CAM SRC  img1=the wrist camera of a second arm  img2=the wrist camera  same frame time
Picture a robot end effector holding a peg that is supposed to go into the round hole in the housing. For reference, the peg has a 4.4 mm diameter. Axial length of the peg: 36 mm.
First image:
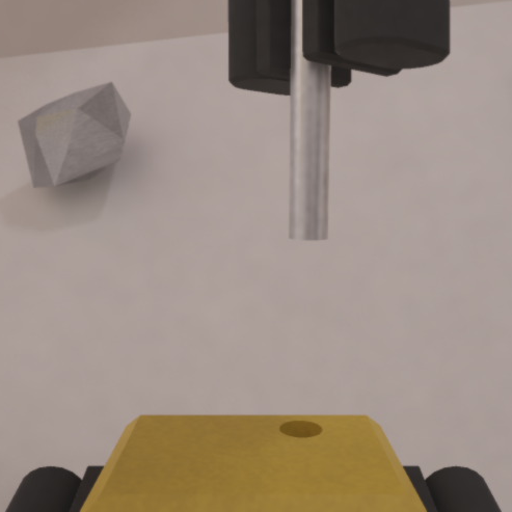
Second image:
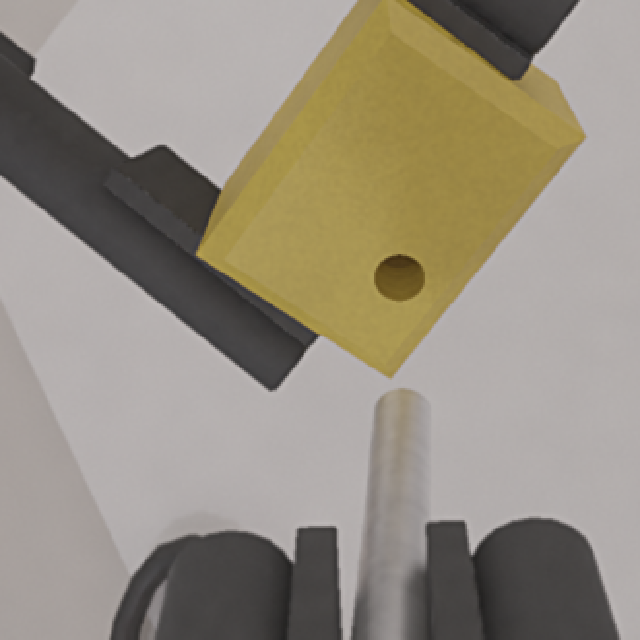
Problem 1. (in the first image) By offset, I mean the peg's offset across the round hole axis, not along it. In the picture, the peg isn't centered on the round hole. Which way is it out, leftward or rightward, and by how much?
Rightward, 0.7 mm

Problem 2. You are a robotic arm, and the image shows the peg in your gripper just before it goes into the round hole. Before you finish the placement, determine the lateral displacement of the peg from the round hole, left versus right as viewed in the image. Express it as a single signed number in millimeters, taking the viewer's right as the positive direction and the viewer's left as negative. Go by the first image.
+0.7 mm

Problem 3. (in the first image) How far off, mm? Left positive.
-0.7 mm

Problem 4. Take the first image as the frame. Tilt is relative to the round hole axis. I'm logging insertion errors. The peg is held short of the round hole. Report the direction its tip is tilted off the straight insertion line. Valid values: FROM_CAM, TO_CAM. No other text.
FROM_CAM

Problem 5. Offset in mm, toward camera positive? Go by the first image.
-0.8 mm
